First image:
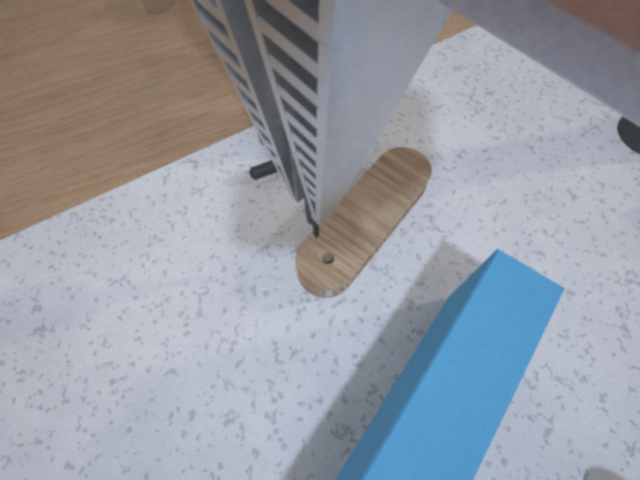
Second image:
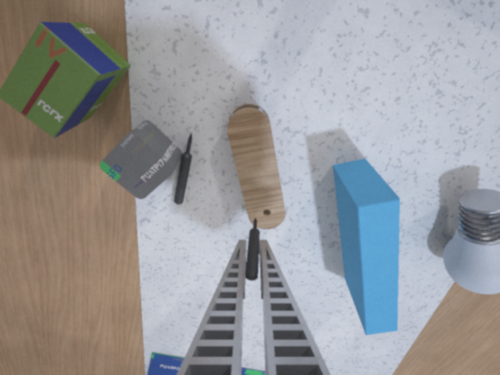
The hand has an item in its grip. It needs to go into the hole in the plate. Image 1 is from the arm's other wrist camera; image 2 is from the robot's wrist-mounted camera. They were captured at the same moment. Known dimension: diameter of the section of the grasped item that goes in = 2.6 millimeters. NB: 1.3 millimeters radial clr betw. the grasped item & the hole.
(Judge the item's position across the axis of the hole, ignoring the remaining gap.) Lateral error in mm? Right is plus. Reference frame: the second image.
-8 mm
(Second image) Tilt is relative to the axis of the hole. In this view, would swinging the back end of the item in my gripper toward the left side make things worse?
Yes
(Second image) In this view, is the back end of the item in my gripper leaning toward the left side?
Yes
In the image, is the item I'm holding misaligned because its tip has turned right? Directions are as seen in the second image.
Yes
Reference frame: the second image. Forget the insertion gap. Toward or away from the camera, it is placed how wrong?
Too much toward the camera
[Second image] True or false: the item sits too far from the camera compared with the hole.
False
